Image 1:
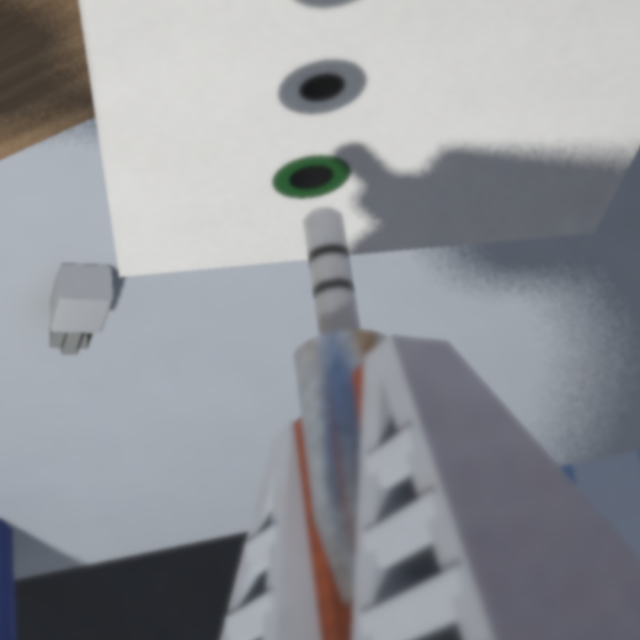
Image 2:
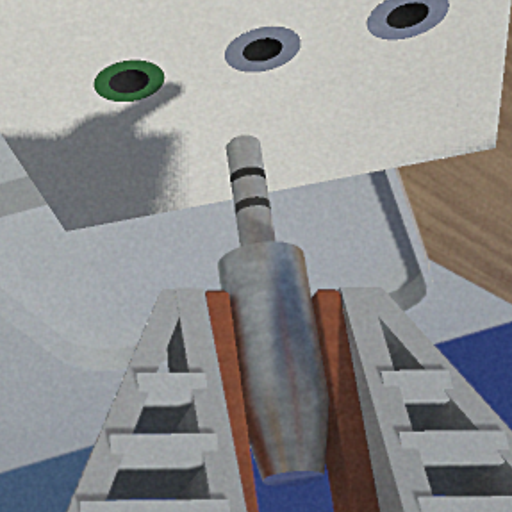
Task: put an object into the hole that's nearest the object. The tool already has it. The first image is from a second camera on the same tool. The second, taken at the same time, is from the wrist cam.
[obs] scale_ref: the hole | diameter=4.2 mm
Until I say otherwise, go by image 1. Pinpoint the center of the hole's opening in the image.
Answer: (321, 87)

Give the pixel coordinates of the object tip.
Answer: (322, 214)

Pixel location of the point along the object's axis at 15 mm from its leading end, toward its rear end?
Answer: (344, 362)

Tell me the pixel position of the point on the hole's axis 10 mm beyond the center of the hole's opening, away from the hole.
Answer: (336, 177)

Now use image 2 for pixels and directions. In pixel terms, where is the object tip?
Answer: (242, 140)

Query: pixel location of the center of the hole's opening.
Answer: (262, 49)

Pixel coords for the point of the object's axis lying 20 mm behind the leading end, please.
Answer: (268, 316)

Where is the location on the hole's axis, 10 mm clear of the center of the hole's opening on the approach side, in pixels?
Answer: (275, 127)

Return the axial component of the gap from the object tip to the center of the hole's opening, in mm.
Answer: 11.5

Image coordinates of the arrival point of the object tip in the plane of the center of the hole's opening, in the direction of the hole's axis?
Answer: (228, 51)

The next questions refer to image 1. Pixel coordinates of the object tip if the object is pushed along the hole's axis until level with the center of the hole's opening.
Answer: (306, 111)

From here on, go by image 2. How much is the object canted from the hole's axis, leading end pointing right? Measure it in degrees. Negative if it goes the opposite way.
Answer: 0

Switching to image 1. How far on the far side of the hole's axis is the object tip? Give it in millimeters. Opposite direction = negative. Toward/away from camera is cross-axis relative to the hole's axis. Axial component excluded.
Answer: 3.2
